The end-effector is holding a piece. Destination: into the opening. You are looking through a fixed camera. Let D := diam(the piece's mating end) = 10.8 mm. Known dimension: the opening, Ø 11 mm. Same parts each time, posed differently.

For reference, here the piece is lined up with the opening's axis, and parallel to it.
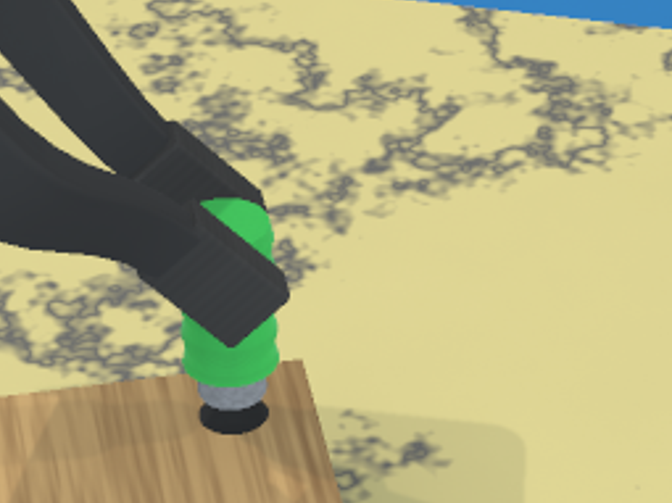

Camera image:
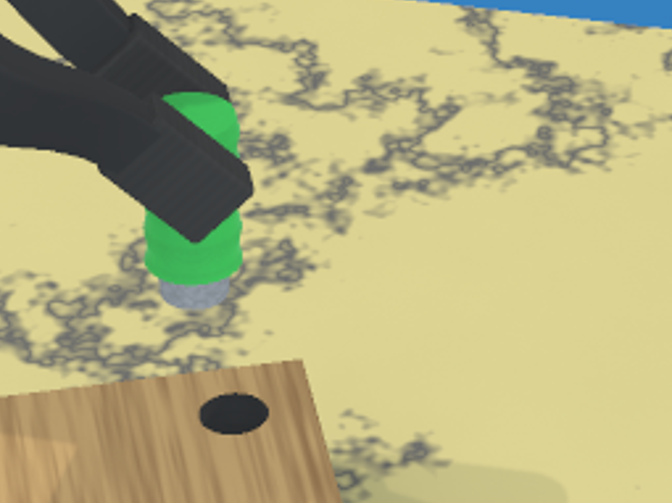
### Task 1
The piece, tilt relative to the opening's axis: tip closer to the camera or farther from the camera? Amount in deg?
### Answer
1 degree closer

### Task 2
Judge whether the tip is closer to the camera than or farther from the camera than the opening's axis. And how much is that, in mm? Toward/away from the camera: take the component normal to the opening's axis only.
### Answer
0.3 mm closer

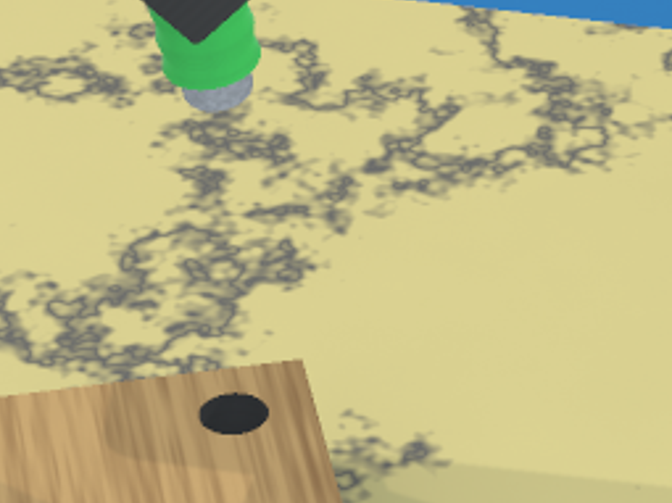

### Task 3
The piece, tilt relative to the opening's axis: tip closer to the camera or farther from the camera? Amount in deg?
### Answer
6 degrees farther

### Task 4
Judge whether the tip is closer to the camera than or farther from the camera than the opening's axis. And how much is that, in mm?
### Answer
7.4 mm farther

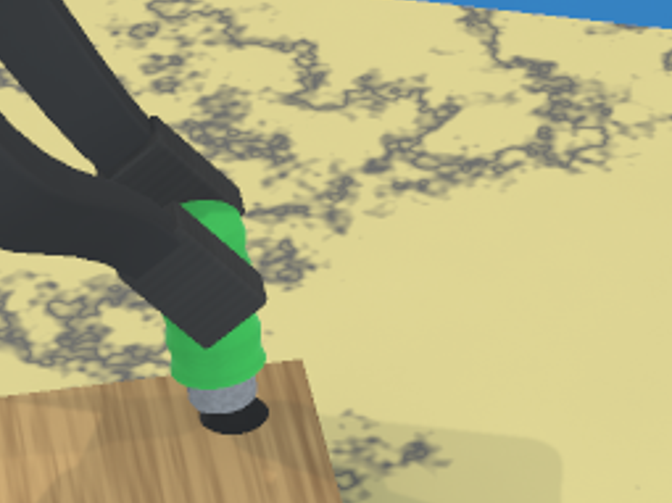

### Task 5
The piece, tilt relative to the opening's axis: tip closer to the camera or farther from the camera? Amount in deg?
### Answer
4 degrees closer

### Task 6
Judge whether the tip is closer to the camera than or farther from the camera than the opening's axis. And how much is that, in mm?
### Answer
0.8 mm farther

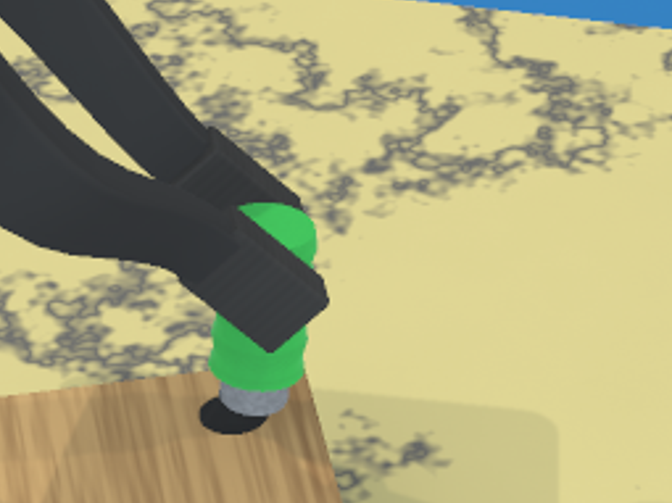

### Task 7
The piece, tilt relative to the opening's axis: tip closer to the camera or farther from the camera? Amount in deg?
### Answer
3 degrees closer

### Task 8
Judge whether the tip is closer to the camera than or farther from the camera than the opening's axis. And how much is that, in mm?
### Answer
0.4 mm farther

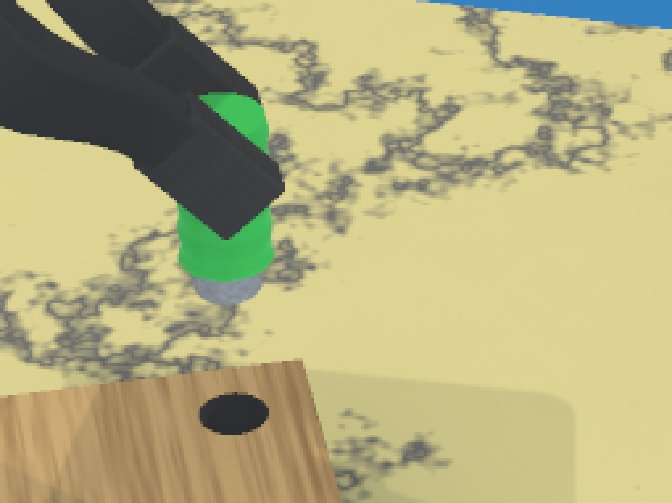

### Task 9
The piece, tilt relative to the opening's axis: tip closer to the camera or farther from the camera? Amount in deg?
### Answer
0 degrees

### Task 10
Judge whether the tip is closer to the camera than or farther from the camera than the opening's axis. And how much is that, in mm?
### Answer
11.1 mm farther

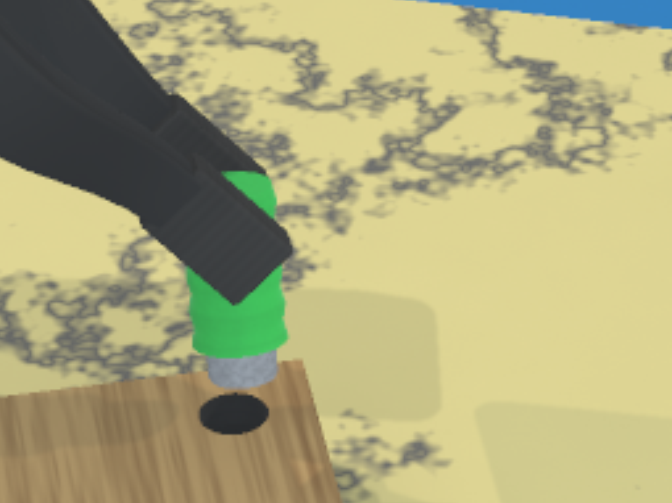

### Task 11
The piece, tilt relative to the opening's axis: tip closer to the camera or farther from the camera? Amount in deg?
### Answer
14 degrees closer

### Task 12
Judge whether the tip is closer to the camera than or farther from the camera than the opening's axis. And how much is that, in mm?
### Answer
0.2 mm farther

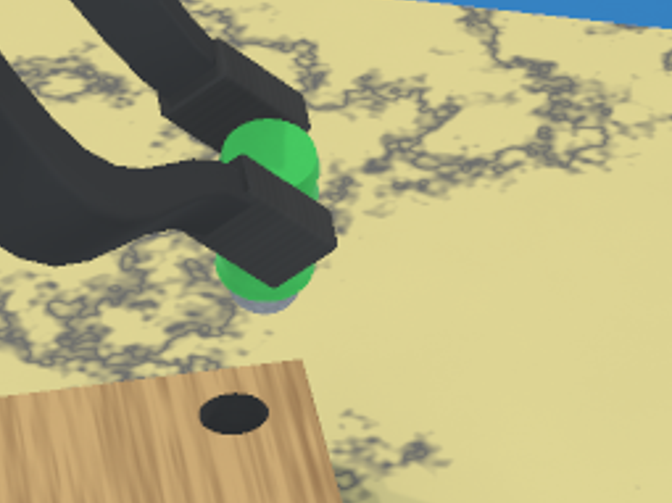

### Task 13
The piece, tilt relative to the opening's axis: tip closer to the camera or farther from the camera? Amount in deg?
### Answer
17 degrees farther

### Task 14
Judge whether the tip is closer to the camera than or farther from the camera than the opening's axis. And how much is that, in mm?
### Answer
4.5 mm closer
